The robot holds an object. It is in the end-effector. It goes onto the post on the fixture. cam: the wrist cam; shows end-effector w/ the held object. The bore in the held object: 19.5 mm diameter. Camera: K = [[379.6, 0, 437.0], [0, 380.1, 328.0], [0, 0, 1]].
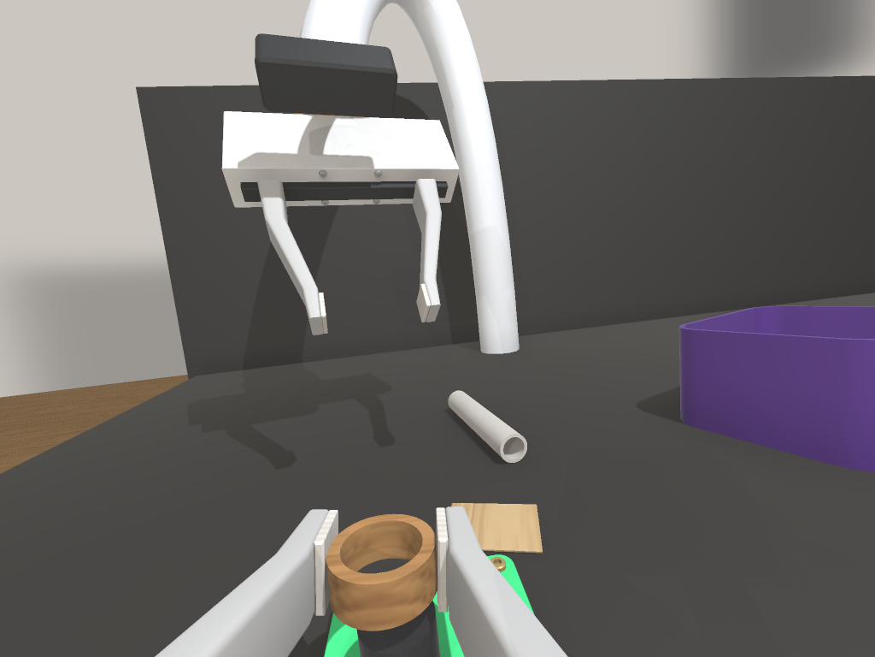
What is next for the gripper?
Swing the object's rear end 3 deg to the near side, pivoting on its lower end. Shift the object 1.7 mm right and 2.7 mm to the near side. Then push it straight on.
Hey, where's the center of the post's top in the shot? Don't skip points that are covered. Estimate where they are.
(396, 615)
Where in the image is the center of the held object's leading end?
(385, 585)
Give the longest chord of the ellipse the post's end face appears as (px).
82
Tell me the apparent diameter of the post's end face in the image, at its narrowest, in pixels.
65
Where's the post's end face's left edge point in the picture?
(356, 626)
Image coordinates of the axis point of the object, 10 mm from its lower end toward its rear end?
(382, 545)
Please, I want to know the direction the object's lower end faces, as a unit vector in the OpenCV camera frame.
[0.07, 0.99, 0.07]
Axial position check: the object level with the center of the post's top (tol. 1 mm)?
no
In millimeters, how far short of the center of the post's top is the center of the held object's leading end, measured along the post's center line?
5.9 mm
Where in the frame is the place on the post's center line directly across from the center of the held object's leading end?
(393, 592)
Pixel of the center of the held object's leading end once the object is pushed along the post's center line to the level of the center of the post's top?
(388, 608)
